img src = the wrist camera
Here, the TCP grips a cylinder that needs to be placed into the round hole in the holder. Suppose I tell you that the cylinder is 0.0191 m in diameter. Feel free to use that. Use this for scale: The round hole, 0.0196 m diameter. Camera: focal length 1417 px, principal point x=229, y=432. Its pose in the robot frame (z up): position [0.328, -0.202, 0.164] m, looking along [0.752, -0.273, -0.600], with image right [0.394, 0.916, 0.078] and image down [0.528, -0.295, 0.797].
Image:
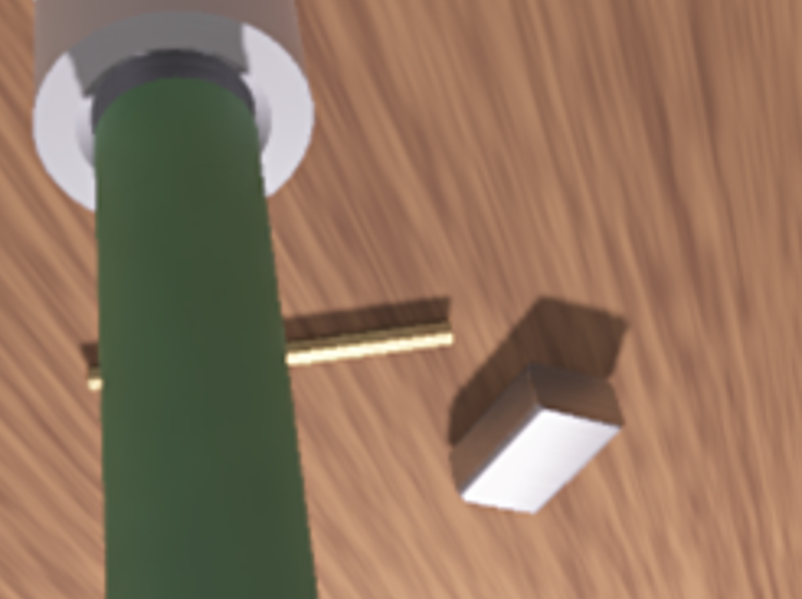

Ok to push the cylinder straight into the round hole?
Yes. It's lined up and straight, so slide it straight in.
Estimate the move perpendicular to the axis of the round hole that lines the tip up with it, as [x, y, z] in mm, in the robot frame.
[0.1, -0.2, 0.0]
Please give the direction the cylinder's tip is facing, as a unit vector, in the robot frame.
[0.00, 0.00, -1.00]
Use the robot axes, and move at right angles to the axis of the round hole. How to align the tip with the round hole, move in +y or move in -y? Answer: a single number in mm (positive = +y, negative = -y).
-0.2
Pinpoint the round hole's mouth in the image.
x=174, y=127
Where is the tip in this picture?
x=176, y=144
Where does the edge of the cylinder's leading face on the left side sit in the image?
x=93, y=150
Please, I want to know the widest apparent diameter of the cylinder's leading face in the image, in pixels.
165 px
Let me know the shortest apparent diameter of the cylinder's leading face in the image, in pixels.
126 px
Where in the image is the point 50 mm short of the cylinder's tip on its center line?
x=204, y=502
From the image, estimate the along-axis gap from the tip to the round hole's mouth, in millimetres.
3.1 mm
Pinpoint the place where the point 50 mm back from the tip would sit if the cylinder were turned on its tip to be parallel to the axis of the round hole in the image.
x=205, y=502
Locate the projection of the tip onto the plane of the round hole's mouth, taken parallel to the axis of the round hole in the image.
x=174, y=126
